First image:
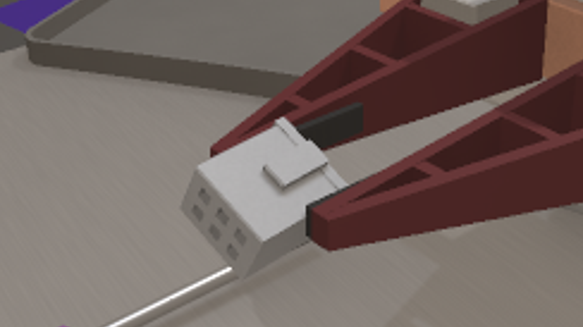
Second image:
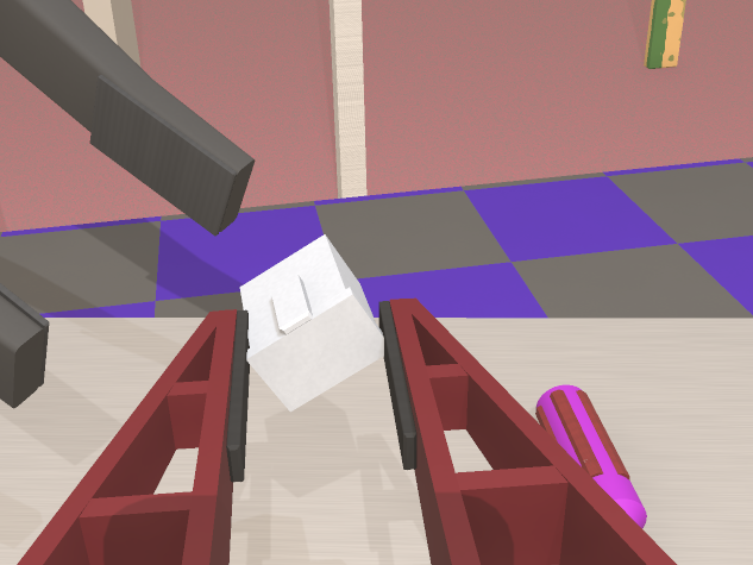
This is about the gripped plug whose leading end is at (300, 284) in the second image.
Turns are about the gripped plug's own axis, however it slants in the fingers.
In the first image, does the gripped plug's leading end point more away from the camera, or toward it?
toward

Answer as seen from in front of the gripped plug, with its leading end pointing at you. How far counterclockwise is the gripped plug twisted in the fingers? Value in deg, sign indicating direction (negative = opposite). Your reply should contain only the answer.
-28

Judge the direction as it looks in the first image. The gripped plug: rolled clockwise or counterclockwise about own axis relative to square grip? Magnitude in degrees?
clockwise, 28°

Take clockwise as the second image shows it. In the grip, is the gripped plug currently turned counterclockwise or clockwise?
counterclockwise
